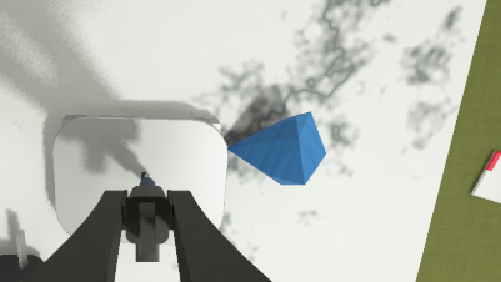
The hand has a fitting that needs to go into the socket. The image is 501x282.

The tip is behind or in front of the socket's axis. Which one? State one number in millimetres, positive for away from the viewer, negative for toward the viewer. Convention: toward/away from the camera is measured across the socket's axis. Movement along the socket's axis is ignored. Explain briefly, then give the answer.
Tip at (147, 179), socket at (144, 179)
Gap along the axis ≈ 1.9 mm
Pushed straight in, it lands at (147, 177)
Its miss has a component of 1.4 px toward the viewer
Scale that way ≈ 2.4 px/mm
Offset = 1.4 / 2.4 = 0.6 mm
So: -0.6

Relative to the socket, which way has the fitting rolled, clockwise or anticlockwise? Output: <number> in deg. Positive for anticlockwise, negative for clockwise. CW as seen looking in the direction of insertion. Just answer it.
1

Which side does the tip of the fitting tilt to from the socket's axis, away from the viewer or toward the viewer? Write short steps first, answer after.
If it were straight, the fitting would be seen about 20° from end-on
It's seen about 14° from end-on
Its rear end leans 20 - 14 = 6° toward the viewer, so its tip points away from the viewer
So: Away
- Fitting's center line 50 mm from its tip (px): (147, 223)
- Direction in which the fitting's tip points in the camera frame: [0.00, -0.21, 0.98]
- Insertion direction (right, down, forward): [0.04, -0.31, 0.95]
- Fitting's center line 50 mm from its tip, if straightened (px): (140, 240)
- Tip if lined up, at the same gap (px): (144, 180)
